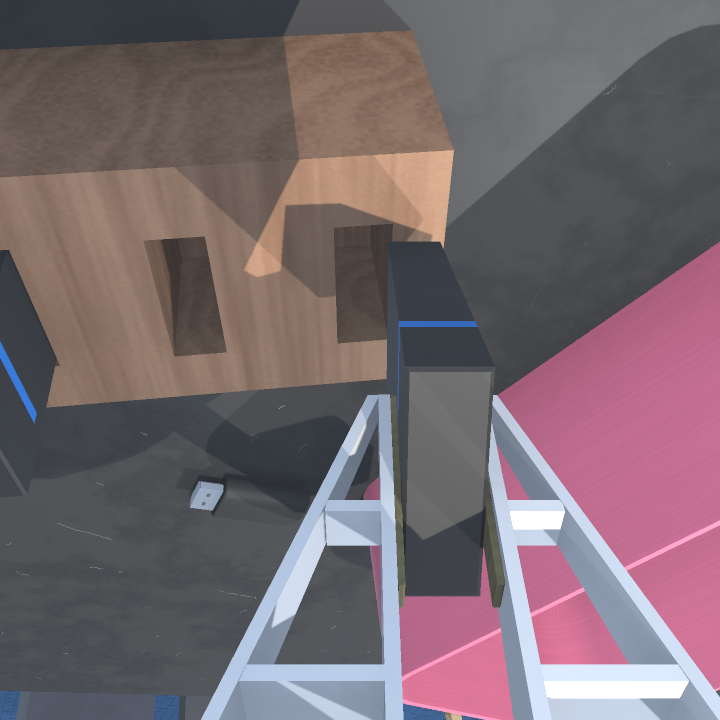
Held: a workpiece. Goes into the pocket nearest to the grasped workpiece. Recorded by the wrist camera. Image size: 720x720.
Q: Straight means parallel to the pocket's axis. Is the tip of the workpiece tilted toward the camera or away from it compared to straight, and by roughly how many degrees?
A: Away from the camera, 28°
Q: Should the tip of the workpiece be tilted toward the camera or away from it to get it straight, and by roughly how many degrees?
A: Toward the camera, 28°
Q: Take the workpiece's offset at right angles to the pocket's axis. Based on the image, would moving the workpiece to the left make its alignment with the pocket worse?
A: No
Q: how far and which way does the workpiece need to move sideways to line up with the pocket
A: 8.7 mm left
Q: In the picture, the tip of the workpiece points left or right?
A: right
